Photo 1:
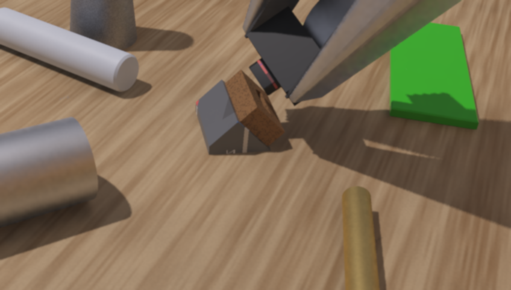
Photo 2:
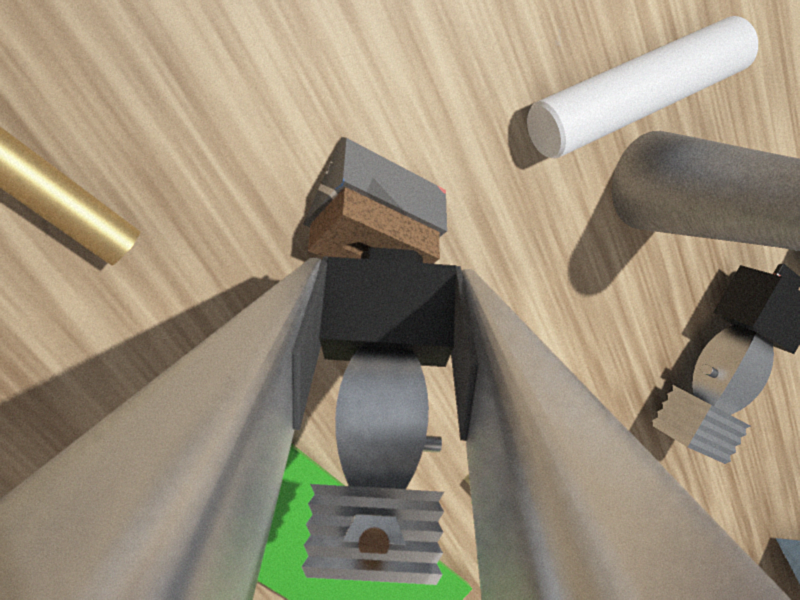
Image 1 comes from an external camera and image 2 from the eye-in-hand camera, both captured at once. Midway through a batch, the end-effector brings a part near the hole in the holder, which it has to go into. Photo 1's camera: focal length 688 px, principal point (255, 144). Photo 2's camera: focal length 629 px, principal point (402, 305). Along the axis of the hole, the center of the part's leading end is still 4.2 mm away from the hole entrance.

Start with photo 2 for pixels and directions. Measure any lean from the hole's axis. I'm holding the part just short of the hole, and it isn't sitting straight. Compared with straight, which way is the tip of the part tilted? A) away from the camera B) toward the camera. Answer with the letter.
B

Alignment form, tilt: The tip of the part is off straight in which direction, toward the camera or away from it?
The tip is off straight by 11° toward the camera.

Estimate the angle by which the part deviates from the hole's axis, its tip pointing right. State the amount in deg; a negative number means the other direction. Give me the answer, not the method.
2

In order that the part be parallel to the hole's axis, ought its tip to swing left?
yes

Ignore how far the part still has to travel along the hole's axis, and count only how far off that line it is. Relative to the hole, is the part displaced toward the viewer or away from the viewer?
Toward the viewer

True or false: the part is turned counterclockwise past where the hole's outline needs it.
True

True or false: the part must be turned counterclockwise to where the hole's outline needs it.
False
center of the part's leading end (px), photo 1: (257, 80)
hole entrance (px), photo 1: (262, 100)
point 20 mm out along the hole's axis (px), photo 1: (302, 65)
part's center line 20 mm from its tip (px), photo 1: (301, 49)
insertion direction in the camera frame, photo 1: [-0.75, 0.62, 0.24]
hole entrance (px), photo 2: (374, 254)
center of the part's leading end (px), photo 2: (392, 251)
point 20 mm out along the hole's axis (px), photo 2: (371, 325)
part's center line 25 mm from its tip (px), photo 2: (385, 355)
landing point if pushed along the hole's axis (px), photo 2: (392, 237)
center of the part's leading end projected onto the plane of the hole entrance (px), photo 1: (248, 87)
